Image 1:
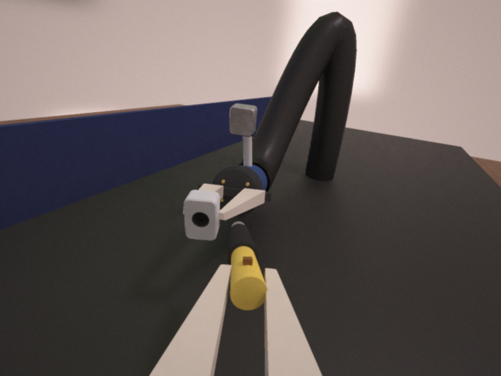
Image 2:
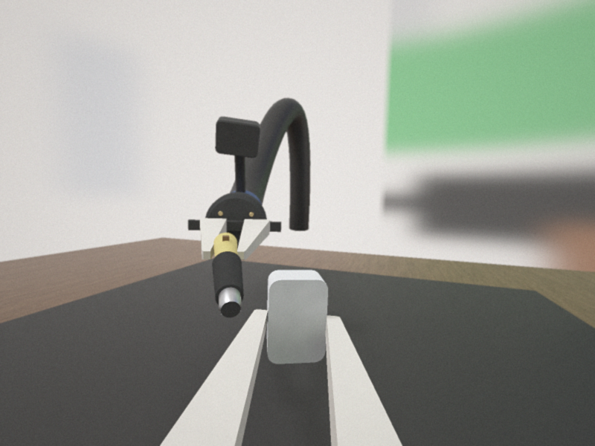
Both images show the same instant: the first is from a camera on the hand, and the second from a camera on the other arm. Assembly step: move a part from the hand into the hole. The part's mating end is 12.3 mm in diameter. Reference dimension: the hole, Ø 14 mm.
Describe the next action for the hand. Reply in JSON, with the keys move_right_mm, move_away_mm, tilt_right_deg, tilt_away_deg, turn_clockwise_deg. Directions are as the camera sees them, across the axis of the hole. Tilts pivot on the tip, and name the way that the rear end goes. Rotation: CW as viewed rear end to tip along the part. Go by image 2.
{"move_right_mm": 33.2, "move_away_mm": -1.8, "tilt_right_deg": 8, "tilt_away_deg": 14, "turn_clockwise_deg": 0}
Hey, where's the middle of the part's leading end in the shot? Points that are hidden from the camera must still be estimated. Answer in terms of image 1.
(238, 227)
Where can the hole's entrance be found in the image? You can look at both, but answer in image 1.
(200, 219)
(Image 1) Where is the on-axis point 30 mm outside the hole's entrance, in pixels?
(191, 241)
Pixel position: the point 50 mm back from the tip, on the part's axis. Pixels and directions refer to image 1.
(242, 255)
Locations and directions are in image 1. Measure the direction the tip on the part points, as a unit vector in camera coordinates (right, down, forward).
[-0.11, -0.21, 0.97]
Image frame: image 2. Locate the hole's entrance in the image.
(292, 304)
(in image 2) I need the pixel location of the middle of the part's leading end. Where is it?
(230, 309)
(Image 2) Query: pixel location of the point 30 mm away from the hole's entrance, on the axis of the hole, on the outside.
(287, 286)
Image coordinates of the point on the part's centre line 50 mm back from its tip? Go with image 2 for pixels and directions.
(227, 266)
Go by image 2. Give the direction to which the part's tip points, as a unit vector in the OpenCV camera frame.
[0.26, 0.33, -0.91]
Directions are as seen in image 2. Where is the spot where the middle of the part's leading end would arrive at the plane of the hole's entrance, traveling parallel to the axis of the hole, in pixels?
(230, 311)
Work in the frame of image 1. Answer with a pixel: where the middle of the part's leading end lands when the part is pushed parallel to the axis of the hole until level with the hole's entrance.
(238, 226)
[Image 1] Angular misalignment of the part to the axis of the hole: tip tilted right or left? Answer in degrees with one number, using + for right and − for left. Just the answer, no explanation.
-5
